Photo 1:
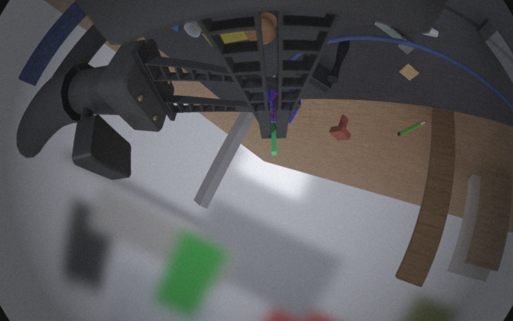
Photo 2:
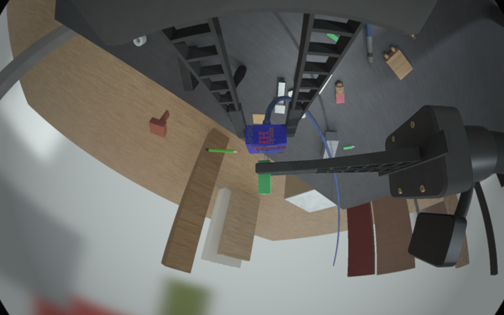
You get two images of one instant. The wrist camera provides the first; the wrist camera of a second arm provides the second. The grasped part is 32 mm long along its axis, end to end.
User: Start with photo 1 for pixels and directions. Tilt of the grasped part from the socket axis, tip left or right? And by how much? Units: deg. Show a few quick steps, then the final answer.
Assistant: Tip at (273, 116)
30 mm back along its center line: (274, 150)
If it were straight, that would be at (274, 150)
The difference has a component of 0.0 px right
At about 1.32 px/mm, that's 0.0 / 1.32 = 0.0 mm
Its tail end leans asin(0.0 / 30) = 0° that way
Final answer: 0 degrees
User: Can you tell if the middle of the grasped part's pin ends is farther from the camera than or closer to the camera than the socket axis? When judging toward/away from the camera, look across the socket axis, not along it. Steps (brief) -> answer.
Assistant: Photo 1: tip at (273, 116), socket at (273, 113)
Photo 2: tip at (264, 150), socket at (267, 147)
Let g be the gap along the axis, d the offset away from photo 1's camera, and s the offset to the right in photo 1
s ≈ -0.4 mm
In photo 1 it looks 2.9 mm out along the axis: 0.85 g + 0.52 d = 2.9
In photo 2 it looks -2.3 mm across the axis (right is positive): -0.98 d + 0.2 s = -2.3
Solving: g = 2.0 mm, d = 2.3 mm
Final answer: Farther
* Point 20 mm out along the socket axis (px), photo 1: (274, 135)
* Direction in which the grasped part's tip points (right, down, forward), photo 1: [0.02, -0.96, 0.28]
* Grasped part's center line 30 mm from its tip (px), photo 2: (264, 190)
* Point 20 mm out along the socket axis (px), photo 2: (267, 174)
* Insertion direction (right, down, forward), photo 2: [0.00, -0.98, 0.21]
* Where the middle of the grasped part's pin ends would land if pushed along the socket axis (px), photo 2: (264, 147)
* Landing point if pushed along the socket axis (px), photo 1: (273, 114)
